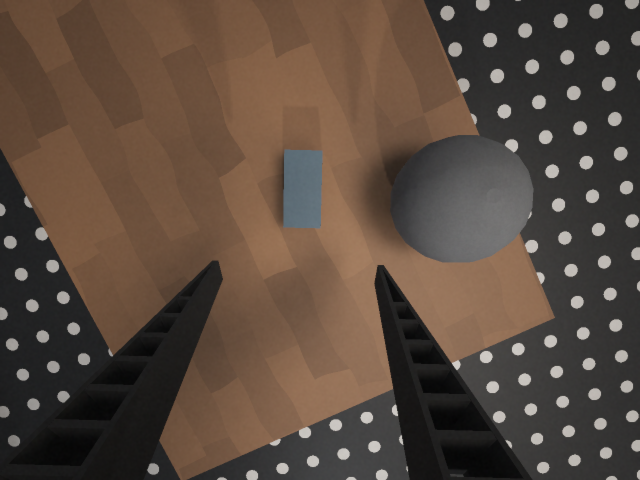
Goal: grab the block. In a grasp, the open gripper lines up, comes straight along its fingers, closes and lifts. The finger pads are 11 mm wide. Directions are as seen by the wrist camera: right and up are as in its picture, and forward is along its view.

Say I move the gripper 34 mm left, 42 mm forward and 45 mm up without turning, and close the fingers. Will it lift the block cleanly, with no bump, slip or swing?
No.

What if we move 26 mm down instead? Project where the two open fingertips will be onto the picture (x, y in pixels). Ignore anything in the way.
(220, 325) and (375, 329)

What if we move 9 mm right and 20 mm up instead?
(240, 226) and (395, 231)

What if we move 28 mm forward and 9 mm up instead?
(238, 249) and (365, 252)

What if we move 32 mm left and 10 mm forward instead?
(164, 268) and (307, 271)

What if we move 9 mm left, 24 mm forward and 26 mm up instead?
(221, 217) and (351, 221)

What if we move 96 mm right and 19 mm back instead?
(447, 275) and (630, 280)

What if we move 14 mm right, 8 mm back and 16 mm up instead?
(245, 236) and (411, 240)
